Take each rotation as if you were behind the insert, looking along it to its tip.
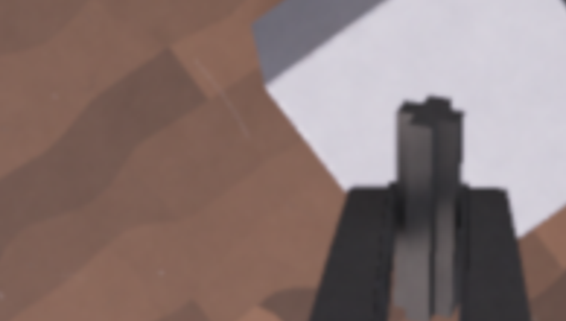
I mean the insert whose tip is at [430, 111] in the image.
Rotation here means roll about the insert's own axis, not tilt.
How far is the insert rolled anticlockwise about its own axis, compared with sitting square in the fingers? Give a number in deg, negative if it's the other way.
17.7
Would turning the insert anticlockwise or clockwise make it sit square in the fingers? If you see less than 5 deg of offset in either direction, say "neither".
clockwise
